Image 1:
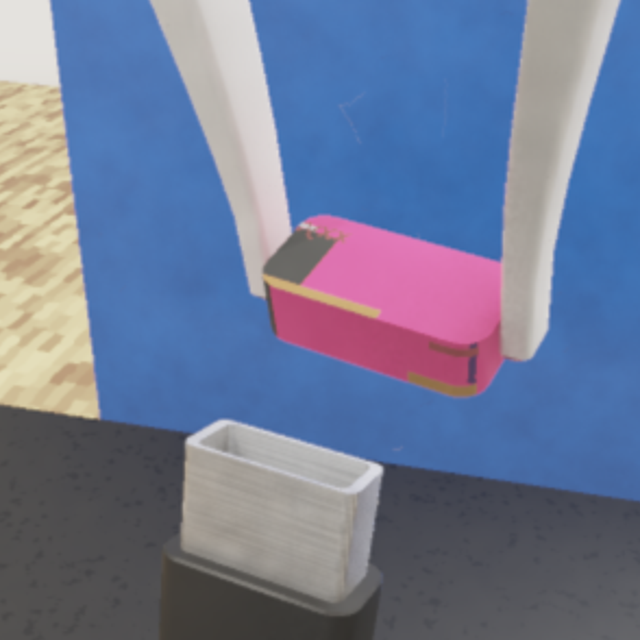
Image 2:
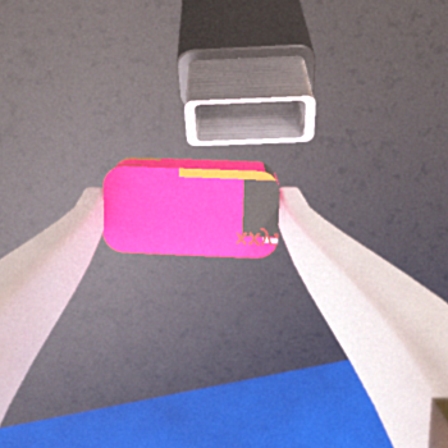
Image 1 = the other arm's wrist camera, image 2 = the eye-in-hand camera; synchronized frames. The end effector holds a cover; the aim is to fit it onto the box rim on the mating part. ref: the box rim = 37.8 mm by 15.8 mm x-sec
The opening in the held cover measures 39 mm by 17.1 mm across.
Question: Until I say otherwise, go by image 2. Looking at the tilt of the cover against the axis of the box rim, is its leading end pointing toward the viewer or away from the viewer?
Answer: away

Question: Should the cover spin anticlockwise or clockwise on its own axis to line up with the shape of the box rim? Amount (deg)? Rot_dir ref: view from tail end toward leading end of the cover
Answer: 4° anticlockwise

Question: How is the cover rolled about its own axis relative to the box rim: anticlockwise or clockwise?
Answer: clockwise

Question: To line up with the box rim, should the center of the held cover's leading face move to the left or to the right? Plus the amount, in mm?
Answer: 16.5 mm right

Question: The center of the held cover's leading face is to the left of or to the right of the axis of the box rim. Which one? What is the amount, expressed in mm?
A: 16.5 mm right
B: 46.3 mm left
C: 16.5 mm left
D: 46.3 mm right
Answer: C

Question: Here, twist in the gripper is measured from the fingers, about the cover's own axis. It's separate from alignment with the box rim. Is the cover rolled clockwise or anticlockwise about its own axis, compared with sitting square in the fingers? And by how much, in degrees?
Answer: 1° clockwise

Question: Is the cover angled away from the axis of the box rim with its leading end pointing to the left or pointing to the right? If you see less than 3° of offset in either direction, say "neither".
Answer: neither

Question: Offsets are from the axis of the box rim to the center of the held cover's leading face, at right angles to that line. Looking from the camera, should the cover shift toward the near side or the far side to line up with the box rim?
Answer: Near side

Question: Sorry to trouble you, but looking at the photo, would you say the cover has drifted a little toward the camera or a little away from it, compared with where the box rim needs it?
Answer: away

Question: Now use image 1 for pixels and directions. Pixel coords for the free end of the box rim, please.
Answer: (284, 454)

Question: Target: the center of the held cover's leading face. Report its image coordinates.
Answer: (390, 330)

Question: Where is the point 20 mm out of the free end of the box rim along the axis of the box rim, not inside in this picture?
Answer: (294, 359)

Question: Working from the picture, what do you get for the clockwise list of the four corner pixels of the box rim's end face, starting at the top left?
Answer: (181, 442), (222, 418), (386, 466), (355, 495)

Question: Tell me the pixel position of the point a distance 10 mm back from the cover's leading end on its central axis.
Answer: (389, 288)

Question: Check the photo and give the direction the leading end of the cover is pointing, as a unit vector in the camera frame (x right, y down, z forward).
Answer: [0.05, 0.62, 0.78]

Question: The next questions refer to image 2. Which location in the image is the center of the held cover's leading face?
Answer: (193, 199)

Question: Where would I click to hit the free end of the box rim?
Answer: (249, 121)

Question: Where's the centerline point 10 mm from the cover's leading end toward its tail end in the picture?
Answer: (191, 209)

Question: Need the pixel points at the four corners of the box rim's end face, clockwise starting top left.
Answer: (184, 101), (314, 96), (312, 140), (188, 145)

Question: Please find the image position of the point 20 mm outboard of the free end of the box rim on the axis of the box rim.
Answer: (253, 163)

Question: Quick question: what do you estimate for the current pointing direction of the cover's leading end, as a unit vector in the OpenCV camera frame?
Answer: [0.06, -0.13, 0.99]

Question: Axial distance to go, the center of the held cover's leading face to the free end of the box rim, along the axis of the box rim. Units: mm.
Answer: 28.4 mm

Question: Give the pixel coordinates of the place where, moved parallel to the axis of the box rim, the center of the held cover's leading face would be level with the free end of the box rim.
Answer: (195, 137)

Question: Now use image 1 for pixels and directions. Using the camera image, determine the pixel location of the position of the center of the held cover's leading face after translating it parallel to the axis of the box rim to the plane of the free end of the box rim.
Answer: (370, 468)

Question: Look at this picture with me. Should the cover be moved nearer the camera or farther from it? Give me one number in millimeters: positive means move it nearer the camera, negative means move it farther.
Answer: -1.5 mm

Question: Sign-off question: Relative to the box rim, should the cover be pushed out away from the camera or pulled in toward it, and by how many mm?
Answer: Out away from the camera, 1.5 mm
